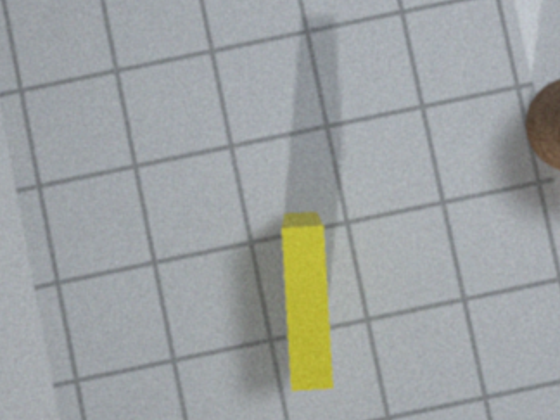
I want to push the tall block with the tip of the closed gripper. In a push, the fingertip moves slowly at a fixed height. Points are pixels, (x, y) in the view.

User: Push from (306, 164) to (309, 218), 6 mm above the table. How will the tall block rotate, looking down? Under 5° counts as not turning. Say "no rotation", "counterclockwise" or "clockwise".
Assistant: no rotation
